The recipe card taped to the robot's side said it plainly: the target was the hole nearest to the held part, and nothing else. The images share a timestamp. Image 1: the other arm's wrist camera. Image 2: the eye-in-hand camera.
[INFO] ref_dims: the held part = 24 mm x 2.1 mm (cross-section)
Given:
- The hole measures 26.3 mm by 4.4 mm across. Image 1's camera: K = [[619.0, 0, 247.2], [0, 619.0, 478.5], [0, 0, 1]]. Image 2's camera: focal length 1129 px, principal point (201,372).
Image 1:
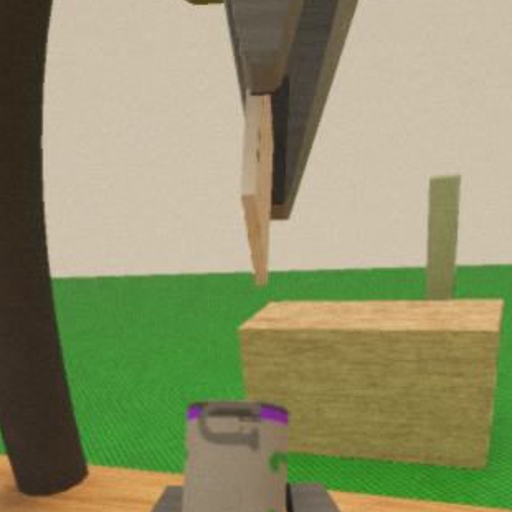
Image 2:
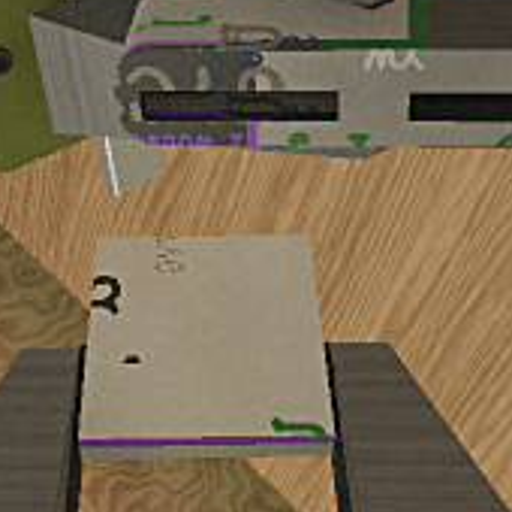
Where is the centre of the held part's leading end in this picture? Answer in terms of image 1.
(255,245)
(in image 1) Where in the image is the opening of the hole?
(248,423)
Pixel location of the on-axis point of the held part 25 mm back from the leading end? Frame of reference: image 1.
(261,117)
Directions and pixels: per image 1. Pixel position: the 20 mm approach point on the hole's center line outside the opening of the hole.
(253,303)
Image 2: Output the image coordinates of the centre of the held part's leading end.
(203,242)
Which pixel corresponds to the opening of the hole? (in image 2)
(238,106)
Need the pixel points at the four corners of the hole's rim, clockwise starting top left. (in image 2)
(139,91), (338,91), (338,121), (142,120)
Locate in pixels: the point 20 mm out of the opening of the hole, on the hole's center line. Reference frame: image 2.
(221,194)
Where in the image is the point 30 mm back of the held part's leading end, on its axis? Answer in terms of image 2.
(206,435)
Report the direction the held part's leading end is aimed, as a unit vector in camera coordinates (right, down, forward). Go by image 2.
[-0.01, -0.69, 0.72]
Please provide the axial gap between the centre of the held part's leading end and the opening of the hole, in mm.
29.4 mm
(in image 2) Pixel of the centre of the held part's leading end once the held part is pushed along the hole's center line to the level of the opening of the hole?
(230,105)
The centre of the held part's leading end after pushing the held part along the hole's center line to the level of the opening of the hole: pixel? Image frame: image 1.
(247,422)
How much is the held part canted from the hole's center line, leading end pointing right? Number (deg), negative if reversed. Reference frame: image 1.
0
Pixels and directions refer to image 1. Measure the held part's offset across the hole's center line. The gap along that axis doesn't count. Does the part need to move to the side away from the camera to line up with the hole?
Yes
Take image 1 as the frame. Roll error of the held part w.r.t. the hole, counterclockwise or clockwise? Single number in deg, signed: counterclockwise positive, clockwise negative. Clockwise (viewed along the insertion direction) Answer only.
-3
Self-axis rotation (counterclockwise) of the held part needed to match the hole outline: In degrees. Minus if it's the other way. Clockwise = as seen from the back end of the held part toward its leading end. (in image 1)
+3
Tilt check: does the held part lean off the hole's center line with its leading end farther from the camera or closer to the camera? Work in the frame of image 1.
closer
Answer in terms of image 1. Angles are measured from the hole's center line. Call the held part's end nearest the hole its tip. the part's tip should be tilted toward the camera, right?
no
